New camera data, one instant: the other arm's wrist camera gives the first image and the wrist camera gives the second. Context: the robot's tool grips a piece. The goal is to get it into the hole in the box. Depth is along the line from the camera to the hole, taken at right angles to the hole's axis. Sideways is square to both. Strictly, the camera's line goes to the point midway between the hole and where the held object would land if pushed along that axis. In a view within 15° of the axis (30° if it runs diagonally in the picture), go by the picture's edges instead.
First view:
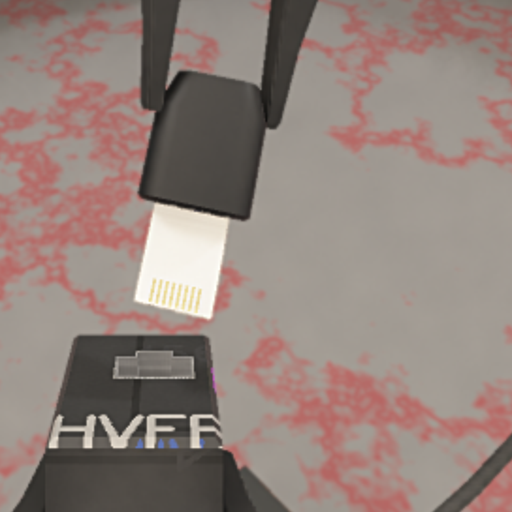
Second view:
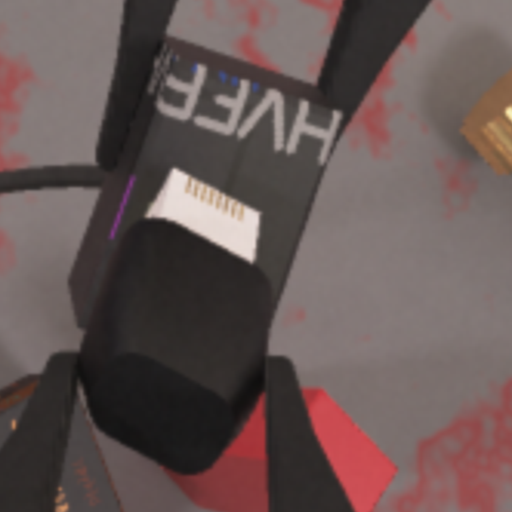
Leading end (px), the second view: (204, 212)
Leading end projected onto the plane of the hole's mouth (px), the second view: (186, 178)
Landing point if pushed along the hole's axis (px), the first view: (173, 391)
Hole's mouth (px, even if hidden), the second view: (186, 247)
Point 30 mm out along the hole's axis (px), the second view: (233, 351)
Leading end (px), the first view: (173, 309)
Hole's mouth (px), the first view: (154, 367)
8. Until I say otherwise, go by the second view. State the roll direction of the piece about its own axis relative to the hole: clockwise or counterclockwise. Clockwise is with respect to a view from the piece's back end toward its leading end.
Clockwise
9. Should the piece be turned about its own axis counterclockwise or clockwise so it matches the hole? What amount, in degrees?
Counterclockwise, 6 deg
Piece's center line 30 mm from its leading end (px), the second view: (169, 373)
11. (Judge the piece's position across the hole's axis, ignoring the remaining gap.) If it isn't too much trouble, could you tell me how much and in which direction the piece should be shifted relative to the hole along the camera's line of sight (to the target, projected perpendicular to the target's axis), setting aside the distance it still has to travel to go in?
7.8 mm away from the camera
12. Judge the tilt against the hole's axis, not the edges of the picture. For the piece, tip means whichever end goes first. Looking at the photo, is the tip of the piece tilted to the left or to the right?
To the right.
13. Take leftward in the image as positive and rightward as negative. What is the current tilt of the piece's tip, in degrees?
-20°
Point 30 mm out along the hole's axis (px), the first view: (154, 183)
